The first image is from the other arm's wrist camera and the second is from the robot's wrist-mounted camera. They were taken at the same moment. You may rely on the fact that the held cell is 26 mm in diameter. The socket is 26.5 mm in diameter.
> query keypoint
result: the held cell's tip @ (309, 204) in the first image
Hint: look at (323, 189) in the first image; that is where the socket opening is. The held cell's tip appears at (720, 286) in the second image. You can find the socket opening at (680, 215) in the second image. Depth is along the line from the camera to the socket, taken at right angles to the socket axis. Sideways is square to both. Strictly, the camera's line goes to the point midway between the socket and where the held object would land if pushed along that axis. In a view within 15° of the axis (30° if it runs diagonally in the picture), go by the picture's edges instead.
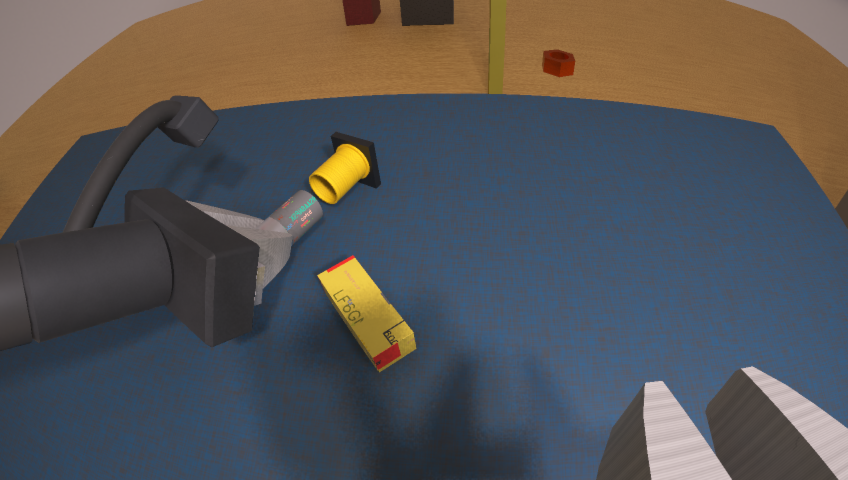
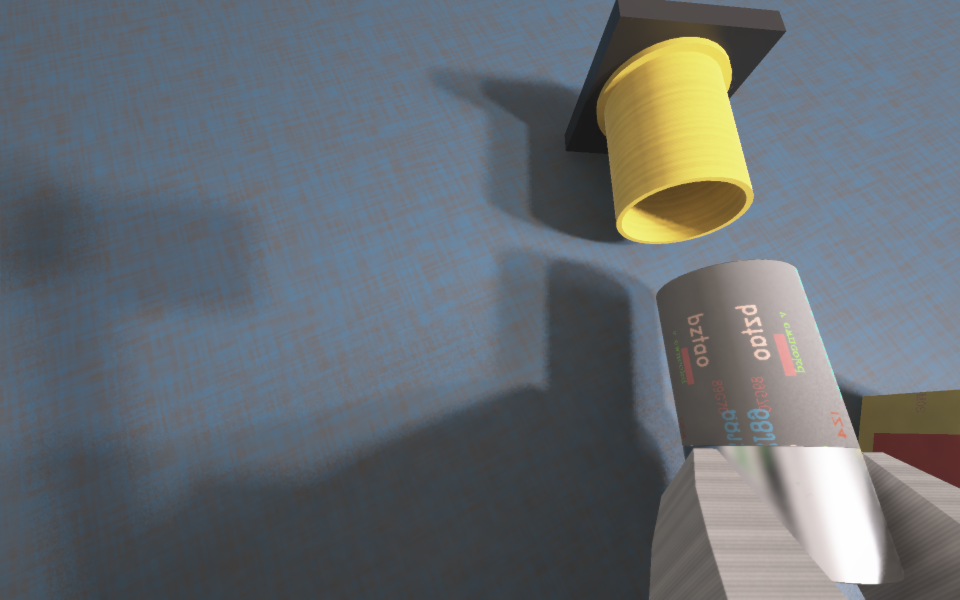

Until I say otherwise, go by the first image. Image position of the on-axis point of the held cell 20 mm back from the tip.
(291, 221)
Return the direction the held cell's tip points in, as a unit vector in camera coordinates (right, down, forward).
[0.51, -0.63, 0.59]
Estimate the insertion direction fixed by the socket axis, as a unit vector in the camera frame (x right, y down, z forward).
[0.50, -0.67, 0.54]
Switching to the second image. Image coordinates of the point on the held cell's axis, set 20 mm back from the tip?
(744, 378)
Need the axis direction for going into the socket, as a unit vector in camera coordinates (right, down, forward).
[0.02, -0.94, 0.33]
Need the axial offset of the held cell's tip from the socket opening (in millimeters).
19.4
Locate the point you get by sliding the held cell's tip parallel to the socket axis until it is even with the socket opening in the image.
(704, 210)
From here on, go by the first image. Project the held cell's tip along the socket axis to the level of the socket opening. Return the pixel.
(326, 188)
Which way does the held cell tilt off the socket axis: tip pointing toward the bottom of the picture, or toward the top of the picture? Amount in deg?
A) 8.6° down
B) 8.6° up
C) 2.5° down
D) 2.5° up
C
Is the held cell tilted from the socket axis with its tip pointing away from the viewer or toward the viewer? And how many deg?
2.5° away
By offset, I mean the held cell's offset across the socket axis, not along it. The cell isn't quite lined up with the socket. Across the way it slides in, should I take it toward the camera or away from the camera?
away
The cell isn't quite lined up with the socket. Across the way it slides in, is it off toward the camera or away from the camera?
toward
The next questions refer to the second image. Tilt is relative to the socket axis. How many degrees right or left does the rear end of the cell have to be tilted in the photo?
2.1° left.
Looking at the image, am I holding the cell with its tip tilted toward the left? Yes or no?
Yes
